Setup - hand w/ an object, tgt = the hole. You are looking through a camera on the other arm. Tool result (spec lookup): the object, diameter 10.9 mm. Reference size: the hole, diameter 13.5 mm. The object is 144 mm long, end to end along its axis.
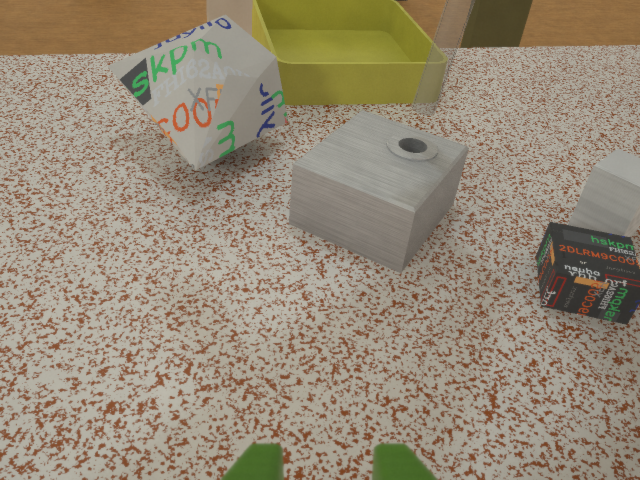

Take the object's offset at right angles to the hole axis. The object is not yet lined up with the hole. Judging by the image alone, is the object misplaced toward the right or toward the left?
Toward the right

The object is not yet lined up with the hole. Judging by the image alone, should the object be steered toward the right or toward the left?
Toward the left

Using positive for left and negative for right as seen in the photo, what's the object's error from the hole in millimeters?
-1.2 mm

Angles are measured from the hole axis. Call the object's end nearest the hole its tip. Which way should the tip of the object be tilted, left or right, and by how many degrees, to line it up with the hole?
Right, 6.3 degrees

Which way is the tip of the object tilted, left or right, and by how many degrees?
Left, 6.3 degrees

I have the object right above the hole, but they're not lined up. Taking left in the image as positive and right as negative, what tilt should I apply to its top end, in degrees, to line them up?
6.3°

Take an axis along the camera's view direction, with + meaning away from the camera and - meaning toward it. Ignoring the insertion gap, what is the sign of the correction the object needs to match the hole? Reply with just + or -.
-
